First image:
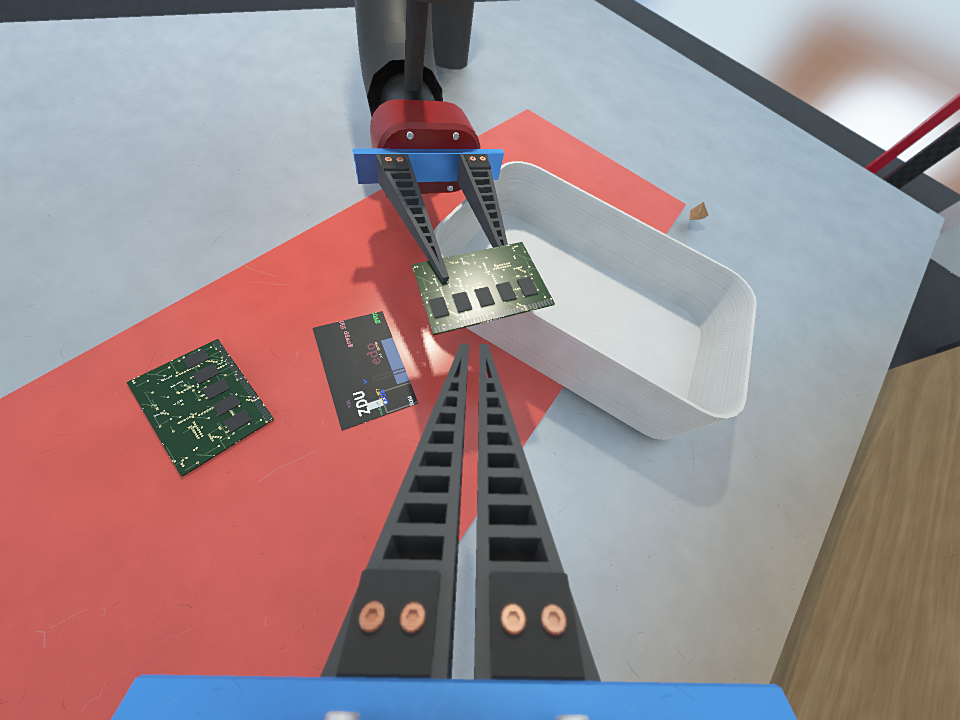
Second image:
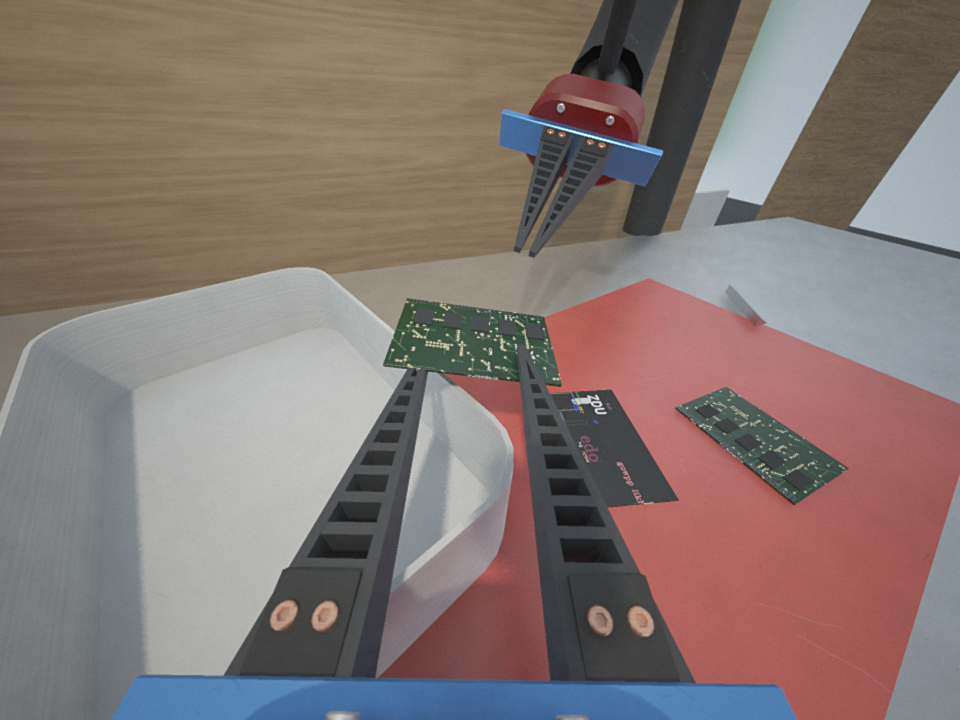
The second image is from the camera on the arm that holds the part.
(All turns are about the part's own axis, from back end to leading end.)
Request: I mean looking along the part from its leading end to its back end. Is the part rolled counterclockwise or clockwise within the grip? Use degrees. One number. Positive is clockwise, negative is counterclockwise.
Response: -7
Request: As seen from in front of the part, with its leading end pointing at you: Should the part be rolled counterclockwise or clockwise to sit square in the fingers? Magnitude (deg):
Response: 7° clockwise
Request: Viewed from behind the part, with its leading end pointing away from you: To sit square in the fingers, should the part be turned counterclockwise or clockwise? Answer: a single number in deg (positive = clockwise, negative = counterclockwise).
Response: -7
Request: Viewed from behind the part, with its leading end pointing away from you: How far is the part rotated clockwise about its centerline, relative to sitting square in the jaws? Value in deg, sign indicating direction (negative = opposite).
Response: 7
